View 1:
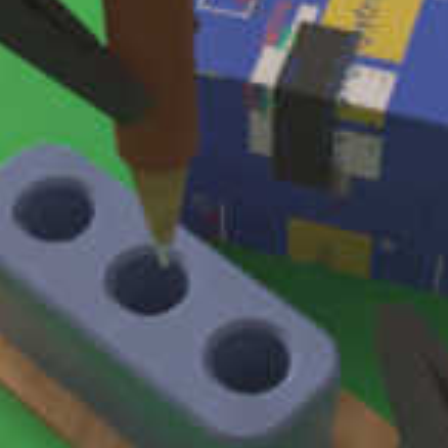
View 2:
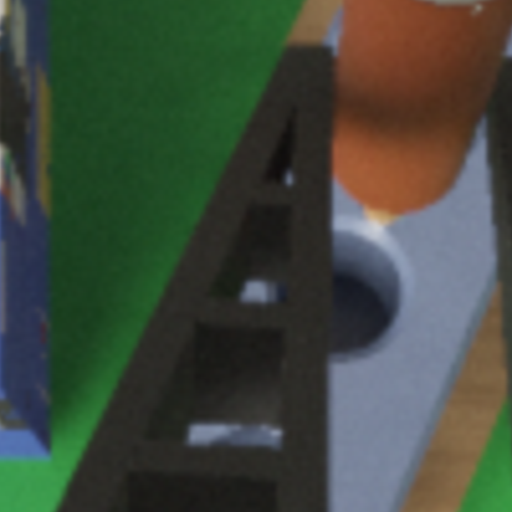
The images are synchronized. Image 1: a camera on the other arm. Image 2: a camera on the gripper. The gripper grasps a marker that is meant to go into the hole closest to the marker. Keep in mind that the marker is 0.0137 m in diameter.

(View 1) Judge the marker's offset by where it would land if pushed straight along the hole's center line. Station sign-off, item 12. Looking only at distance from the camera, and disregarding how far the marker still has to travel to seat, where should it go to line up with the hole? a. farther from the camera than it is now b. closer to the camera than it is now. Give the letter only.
a
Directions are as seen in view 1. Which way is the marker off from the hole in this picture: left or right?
right
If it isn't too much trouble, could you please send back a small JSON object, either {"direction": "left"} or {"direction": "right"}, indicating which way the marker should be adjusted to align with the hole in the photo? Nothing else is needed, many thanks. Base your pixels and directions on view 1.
{"direction": "left"}
